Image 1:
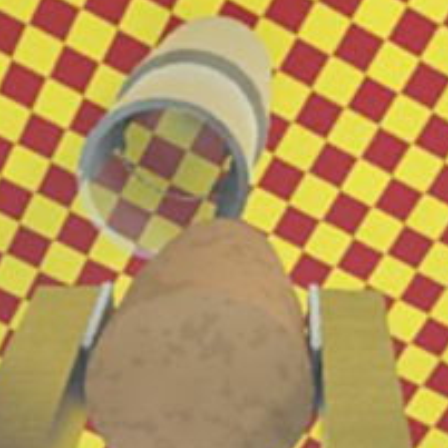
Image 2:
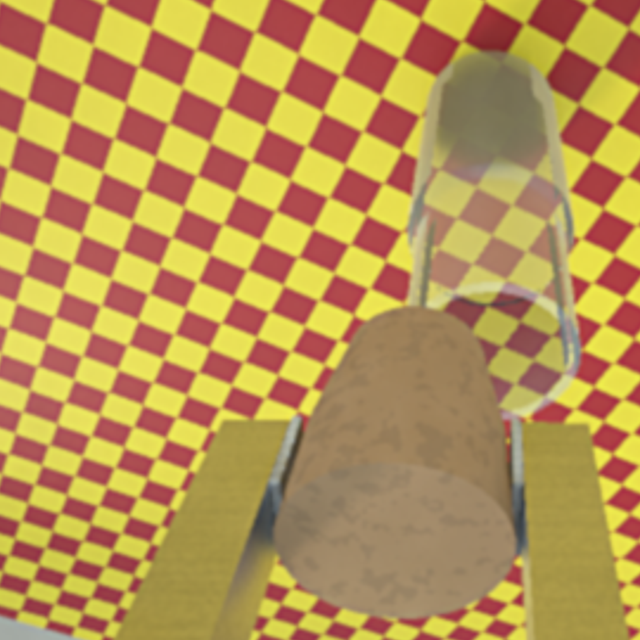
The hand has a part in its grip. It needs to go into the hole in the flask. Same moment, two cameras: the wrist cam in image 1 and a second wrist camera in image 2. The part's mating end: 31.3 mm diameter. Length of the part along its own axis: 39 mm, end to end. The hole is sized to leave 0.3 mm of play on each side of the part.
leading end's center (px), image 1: [221, 275]
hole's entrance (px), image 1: [163, 181]
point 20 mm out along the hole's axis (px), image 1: [147, 216]
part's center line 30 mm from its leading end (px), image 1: [205, 359]
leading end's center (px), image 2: [416, 360]
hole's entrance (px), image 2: [490, 355]
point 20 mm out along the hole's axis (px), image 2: [491, 426]
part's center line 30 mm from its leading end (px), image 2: [401, 493]
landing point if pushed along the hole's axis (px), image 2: [423, 301]
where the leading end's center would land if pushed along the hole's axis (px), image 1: [227, 240]
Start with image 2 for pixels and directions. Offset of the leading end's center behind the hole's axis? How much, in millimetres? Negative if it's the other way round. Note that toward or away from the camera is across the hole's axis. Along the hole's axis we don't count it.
-12.6
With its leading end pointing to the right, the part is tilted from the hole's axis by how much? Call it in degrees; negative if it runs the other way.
0
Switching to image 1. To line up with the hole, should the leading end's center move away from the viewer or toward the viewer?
toward
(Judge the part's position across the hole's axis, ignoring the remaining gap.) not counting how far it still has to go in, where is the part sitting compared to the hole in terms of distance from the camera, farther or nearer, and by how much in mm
farther, 8.7 mm
